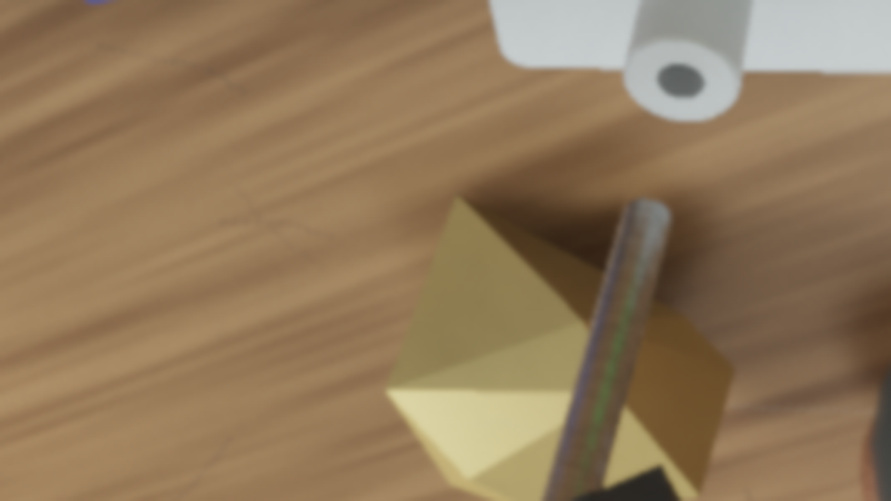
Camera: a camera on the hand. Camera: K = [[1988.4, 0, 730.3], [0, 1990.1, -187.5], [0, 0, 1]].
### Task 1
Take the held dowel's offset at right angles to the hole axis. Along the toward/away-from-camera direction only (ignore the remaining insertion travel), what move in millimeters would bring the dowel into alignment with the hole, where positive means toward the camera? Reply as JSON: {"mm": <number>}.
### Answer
{"mm": -0.8}
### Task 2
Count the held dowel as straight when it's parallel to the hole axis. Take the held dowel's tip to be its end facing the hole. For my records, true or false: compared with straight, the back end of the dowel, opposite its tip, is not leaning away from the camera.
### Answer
False
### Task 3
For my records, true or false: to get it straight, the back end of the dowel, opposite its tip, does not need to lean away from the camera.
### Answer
True
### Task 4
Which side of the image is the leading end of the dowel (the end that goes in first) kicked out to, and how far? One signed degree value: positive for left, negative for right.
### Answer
-3°
